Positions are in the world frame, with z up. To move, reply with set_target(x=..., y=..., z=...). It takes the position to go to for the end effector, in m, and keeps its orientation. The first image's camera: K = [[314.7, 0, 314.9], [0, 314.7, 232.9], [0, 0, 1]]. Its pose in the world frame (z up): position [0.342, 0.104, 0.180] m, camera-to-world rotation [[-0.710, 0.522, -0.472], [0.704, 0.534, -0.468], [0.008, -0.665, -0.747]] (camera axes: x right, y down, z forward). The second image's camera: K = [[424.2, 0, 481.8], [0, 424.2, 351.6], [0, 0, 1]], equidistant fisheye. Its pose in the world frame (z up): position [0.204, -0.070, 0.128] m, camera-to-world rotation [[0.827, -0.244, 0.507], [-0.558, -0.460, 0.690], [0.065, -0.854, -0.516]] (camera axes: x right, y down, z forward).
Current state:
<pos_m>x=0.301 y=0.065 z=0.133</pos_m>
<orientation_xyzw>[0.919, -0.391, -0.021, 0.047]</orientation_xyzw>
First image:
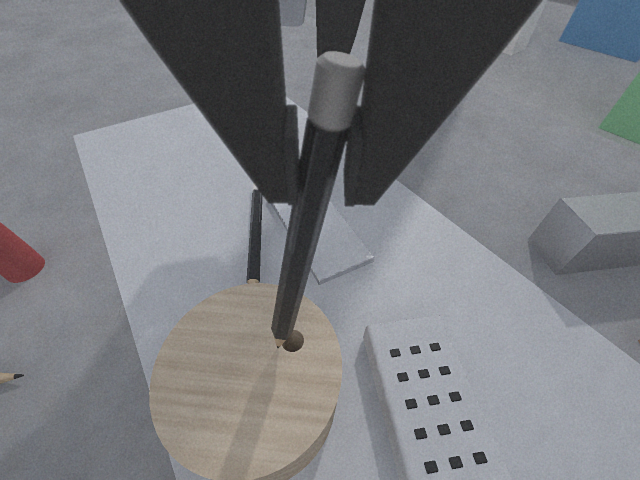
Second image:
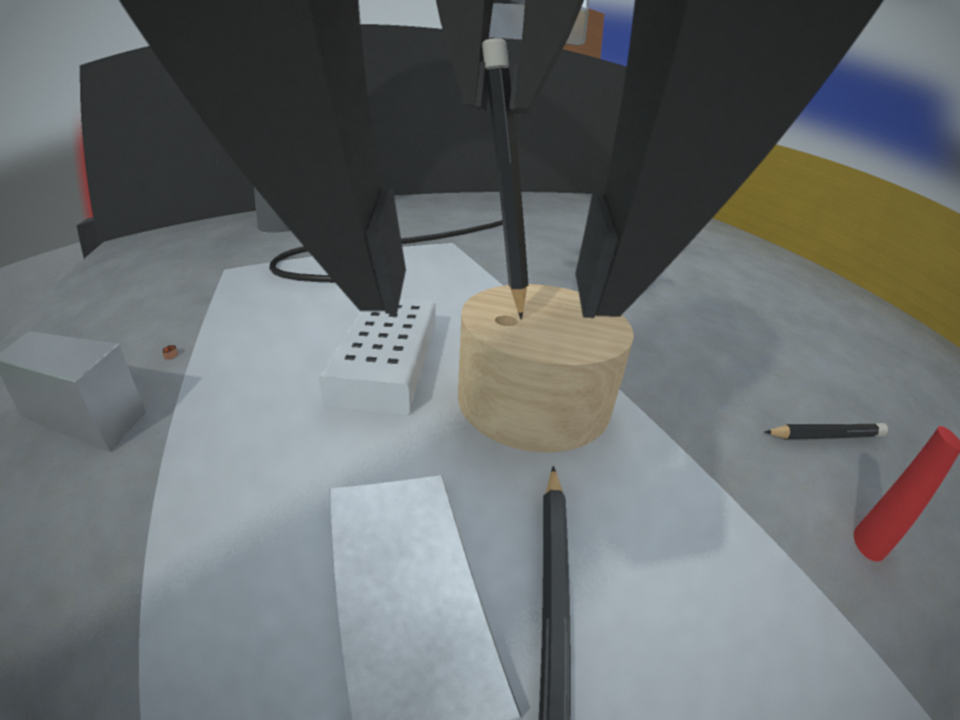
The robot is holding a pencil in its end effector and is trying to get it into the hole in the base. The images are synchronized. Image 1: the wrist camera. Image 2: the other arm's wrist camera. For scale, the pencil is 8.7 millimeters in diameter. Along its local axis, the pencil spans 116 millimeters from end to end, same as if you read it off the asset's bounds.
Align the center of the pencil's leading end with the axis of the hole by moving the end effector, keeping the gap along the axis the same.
set_target(x=0.294, y=0.067, z=0.133)

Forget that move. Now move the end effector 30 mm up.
set_target(x=0.301, y=0.065, z=0.163)

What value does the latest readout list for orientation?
[0.919, -0.391, -0.021, 0.047]
